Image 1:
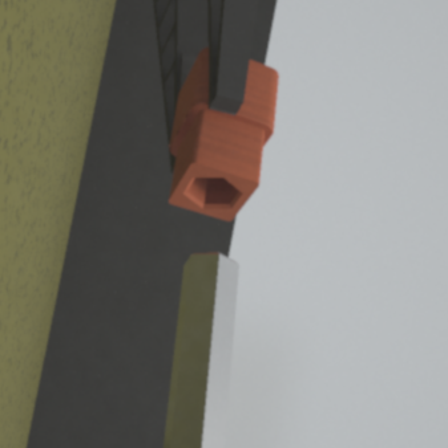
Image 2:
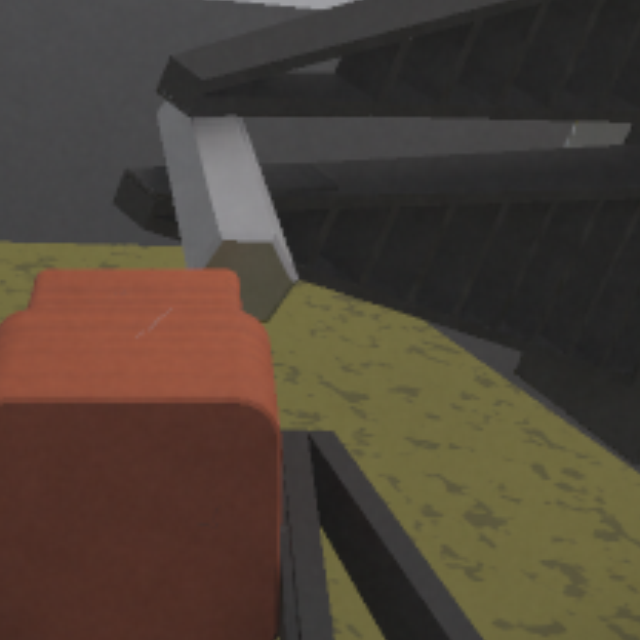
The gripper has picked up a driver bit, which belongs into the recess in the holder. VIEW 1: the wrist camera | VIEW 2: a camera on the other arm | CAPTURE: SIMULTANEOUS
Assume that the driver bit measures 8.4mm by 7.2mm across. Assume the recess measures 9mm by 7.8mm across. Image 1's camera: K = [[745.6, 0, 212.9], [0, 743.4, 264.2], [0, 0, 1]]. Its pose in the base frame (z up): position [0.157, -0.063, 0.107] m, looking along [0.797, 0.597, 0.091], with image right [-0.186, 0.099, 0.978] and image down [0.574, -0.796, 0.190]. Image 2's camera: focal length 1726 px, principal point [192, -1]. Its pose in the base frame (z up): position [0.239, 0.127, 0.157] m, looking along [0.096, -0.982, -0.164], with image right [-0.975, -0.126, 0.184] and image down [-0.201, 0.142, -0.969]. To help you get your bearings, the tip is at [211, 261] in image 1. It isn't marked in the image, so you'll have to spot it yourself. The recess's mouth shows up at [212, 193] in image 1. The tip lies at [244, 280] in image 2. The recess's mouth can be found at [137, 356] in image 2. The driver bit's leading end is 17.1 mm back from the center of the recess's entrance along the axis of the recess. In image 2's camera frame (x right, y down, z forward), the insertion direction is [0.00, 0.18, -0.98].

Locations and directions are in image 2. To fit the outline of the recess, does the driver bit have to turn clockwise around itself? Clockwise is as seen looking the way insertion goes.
Yes
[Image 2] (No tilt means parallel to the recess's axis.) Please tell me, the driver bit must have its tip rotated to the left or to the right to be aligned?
To the left.
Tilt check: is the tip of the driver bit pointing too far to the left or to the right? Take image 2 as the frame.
right
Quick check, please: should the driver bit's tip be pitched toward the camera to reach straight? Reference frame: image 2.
Yes
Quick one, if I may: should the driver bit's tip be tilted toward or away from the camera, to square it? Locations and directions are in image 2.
Toward
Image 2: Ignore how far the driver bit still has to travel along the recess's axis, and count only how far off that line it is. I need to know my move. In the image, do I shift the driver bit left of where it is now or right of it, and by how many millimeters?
Left of it, 7 mm
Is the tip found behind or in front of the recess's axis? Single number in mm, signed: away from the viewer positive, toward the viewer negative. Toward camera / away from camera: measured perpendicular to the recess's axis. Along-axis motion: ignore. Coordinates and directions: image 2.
1
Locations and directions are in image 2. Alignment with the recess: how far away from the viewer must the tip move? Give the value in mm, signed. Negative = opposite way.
-1
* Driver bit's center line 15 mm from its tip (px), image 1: [202, 360]
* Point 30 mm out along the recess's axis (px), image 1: [189, 360]
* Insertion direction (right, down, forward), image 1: [0.11, -0.87, 0.49]
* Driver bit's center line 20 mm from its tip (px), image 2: [219, 189]
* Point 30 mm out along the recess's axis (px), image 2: [148, 217]
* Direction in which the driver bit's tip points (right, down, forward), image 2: [0.08, 0.23, -0.97]
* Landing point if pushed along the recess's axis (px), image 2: [252, 369]
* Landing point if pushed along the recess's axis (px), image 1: [224, 168]
